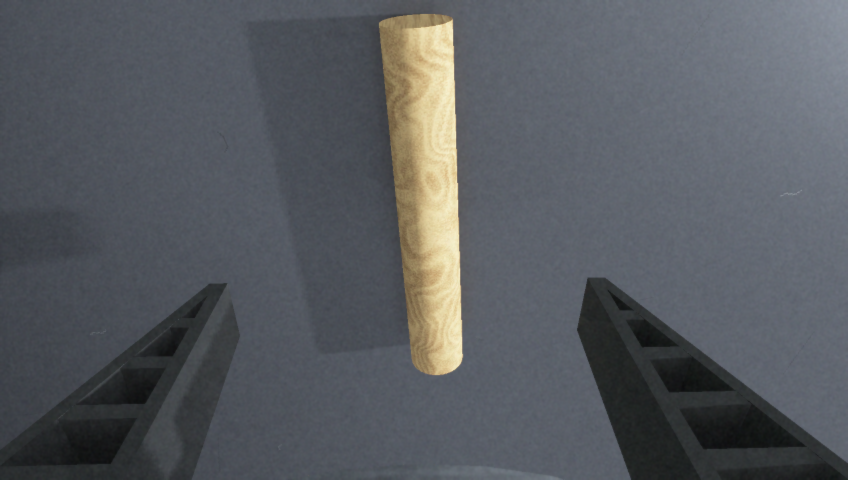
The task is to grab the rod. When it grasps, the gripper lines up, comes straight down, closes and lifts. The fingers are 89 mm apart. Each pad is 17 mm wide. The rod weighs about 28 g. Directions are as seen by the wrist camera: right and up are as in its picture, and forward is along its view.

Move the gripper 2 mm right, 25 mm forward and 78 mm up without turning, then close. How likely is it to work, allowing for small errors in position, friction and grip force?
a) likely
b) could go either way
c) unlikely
a

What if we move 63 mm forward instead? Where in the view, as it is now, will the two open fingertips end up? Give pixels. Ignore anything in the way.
[294, 288] and [532, 284]

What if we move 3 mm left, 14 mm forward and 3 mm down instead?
[242, 314] and [557, 309]
